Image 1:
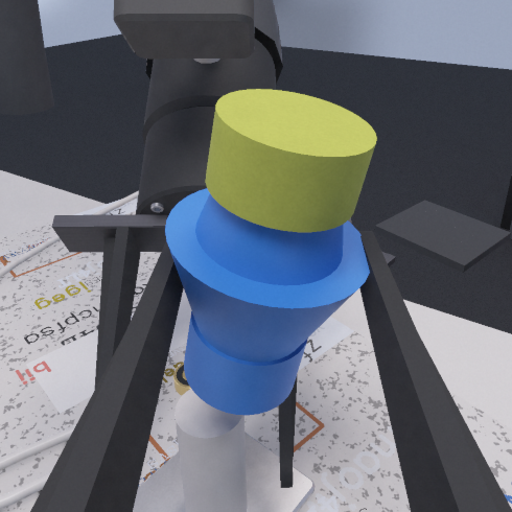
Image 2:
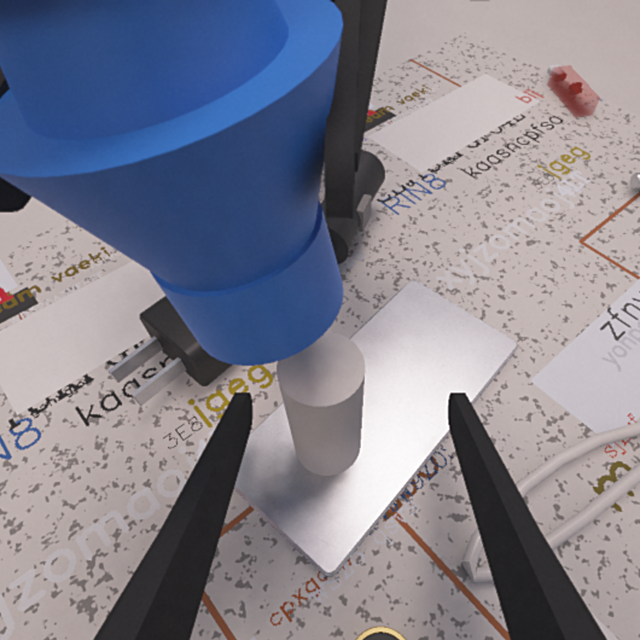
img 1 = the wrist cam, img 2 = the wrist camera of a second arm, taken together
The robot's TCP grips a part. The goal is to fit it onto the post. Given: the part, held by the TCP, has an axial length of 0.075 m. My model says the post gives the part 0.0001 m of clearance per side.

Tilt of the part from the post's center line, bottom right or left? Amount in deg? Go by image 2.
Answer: Right, 10°
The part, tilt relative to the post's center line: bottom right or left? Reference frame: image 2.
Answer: Right
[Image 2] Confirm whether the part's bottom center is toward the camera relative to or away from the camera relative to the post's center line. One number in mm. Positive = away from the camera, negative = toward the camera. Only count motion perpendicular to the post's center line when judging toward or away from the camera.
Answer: 5
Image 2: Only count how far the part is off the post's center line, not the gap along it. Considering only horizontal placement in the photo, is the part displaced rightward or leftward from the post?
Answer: It's displaced leftward.
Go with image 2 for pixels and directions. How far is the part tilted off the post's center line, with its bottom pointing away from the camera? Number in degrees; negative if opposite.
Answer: -6
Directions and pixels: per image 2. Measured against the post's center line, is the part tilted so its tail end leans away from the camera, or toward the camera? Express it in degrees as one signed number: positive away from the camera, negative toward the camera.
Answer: 6
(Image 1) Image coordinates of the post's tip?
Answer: (209, 408)
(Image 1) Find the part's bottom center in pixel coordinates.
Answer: (240, 367)
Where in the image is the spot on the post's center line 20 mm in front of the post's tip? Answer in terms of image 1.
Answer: (205, 357)
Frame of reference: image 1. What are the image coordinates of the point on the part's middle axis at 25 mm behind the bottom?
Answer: (255, 299)
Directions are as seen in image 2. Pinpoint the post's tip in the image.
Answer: (320, 366)
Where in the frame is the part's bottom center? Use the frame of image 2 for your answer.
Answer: (268, 304)
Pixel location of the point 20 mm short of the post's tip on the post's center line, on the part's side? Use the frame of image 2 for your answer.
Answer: (315, 313)
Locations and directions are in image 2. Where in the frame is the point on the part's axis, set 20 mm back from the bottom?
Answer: (230, 223)
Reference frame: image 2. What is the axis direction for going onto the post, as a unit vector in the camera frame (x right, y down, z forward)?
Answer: [0.00, 0.53, 0.84]
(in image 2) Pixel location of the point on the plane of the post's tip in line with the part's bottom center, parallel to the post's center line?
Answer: (279, 355)
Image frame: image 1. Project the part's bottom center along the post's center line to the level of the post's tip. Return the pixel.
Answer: (241, 416)
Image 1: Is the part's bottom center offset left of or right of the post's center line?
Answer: Right
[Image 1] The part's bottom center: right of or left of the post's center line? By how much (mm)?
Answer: Right, 9 mm
